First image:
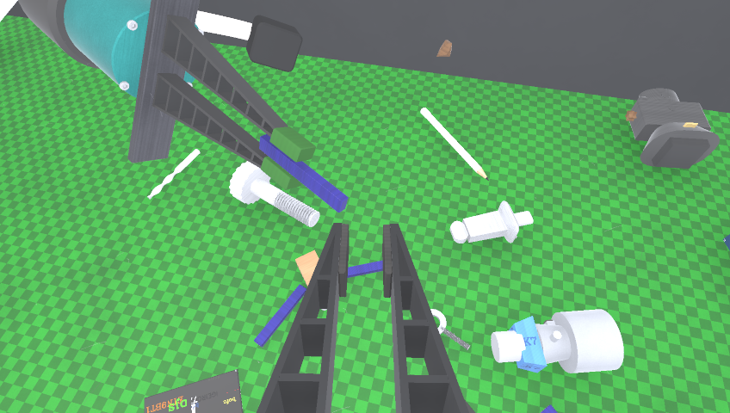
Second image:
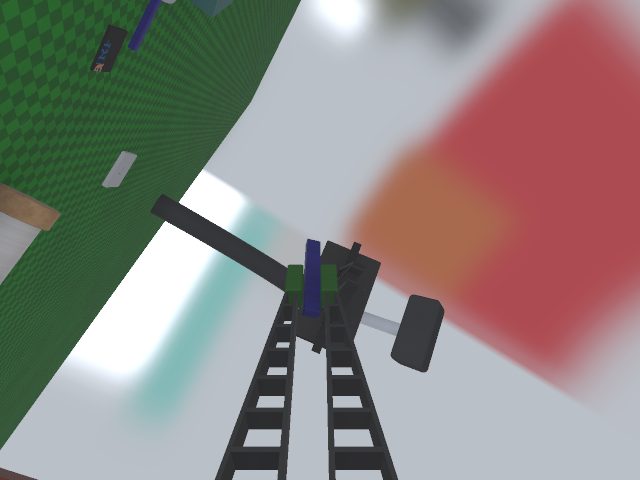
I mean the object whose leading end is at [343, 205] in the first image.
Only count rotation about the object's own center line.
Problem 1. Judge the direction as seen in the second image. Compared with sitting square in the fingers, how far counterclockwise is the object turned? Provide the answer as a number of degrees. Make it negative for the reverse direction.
-15
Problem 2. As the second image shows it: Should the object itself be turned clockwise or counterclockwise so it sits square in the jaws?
counterclockwise
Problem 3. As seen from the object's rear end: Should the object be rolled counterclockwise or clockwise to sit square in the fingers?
counterclockwise
